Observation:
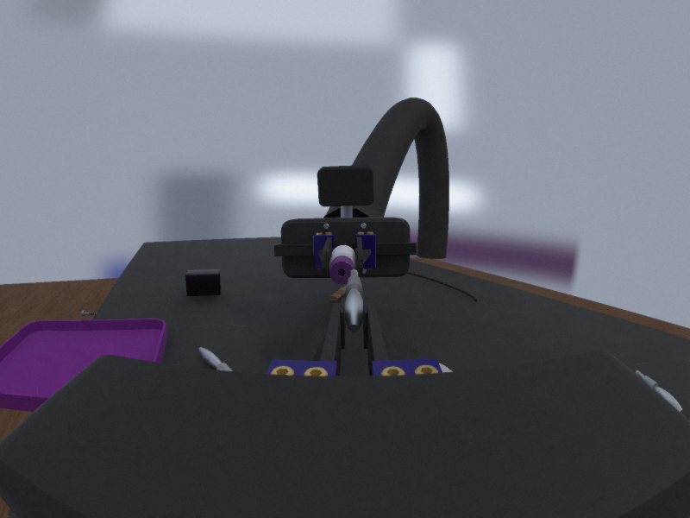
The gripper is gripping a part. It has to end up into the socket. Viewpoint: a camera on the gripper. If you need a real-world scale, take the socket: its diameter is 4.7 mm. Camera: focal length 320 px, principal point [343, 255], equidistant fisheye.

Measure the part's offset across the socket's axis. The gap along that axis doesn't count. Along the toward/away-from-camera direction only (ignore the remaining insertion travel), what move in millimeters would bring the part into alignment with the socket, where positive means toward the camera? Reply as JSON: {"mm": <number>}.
{"mm": -1.2}

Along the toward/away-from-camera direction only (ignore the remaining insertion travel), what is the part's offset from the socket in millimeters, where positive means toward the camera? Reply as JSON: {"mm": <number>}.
{"mm": 1.2}

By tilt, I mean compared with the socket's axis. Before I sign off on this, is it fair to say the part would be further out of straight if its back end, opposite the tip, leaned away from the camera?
Yes

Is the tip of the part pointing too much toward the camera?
Yes

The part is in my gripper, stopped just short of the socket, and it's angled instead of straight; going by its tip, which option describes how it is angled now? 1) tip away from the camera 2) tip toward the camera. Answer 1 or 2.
2

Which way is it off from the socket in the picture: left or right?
Right
